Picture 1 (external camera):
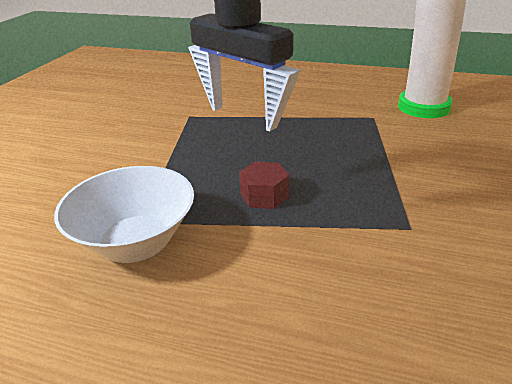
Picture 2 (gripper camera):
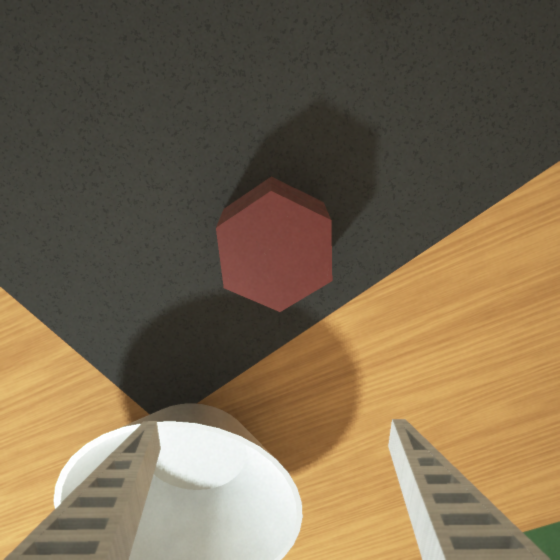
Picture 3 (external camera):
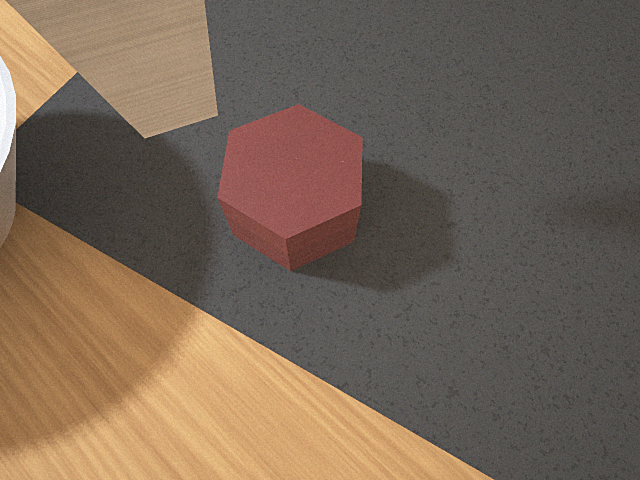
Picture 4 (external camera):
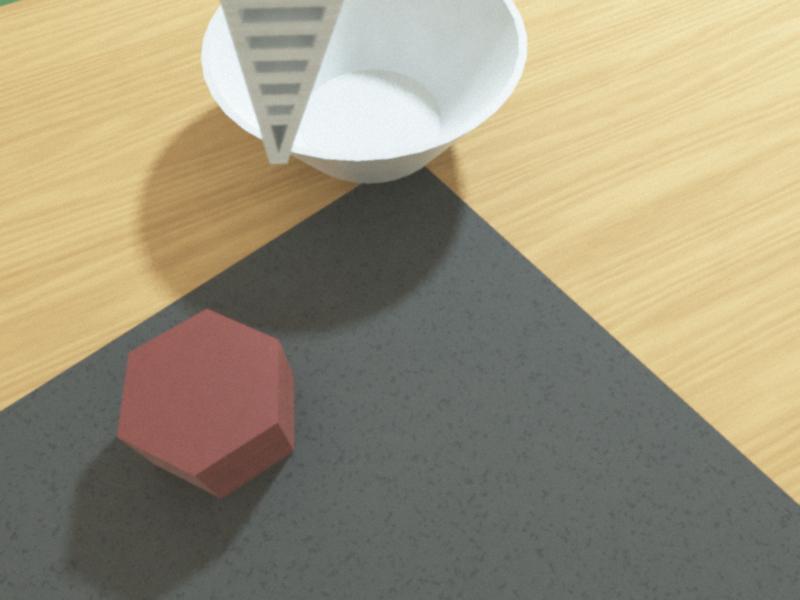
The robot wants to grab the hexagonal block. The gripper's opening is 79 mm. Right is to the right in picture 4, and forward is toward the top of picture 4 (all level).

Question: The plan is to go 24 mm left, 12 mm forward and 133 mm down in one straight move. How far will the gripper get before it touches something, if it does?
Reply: About 127 mm
